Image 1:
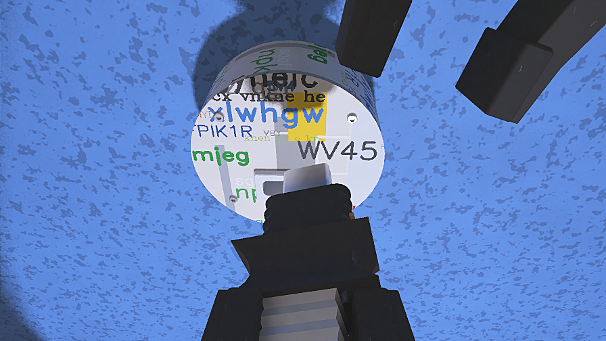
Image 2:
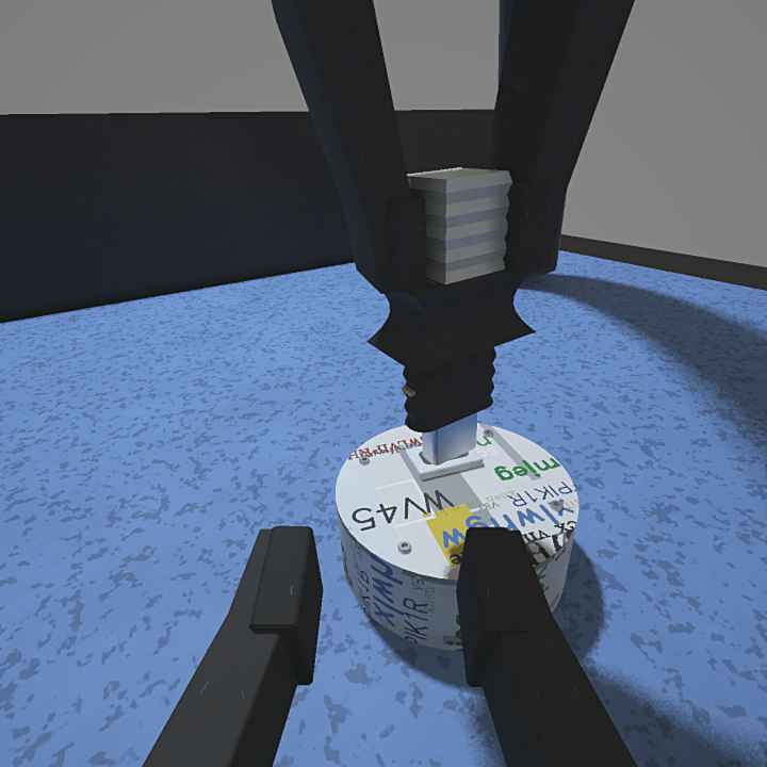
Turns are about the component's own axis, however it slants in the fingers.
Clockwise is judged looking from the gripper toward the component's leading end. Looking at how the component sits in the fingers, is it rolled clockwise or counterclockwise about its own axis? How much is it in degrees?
Counterclockwise, 14.2°
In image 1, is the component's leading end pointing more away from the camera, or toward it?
Away
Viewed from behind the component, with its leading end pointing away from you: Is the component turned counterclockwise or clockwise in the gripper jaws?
Counterclockwise
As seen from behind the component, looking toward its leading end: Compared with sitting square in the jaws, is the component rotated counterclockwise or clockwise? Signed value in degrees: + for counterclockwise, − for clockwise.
14.2
